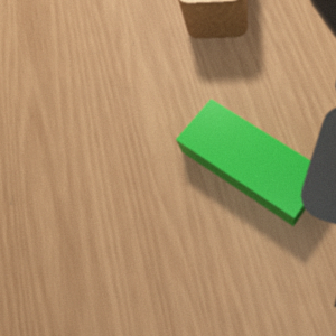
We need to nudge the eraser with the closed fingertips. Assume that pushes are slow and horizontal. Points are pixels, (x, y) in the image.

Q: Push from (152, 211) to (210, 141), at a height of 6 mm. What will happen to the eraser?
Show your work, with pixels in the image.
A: In the image, it goes mostly up.
The center of mass is at (251, 160).
The push's line passes left of the center of mass.
Pushing up, left of the center of mass, turns it clockwise.
Answer: It slides, and turns clockwise by about 30° (seen from above).
